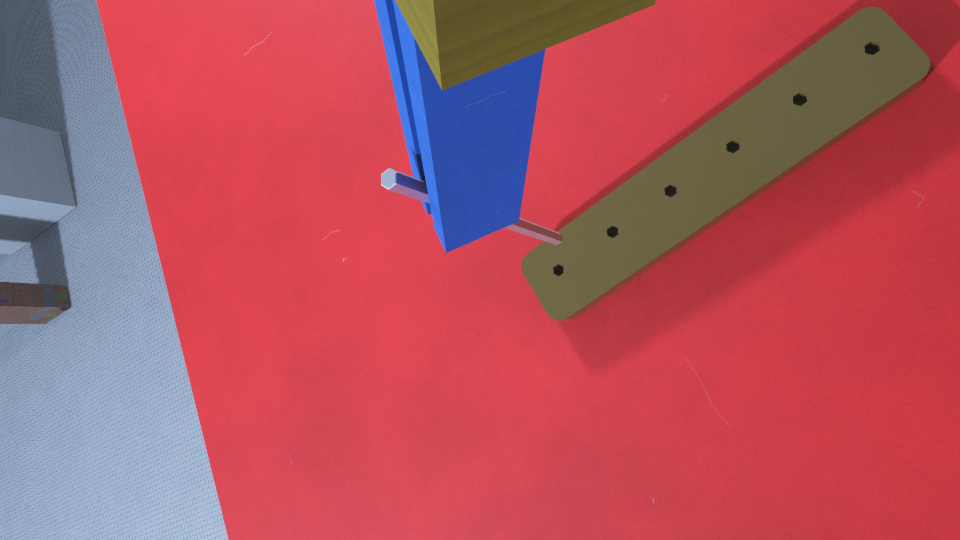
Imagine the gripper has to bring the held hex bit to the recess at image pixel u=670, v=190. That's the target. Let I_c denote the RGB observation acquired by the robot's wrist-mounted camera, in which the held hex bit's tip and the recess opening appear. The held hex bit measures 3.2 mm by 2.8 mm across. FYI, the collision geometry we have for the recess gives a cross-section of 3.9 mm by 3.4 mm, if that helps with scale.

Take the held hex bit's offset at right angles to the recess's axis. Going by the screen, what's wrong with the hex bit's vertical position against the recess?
It's low
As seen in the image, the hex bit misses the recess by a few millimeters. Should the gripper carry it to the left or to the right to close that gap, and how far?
To the right, 20.4 mm
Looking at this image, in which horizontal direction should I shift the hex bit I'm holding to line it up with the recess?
To the right.
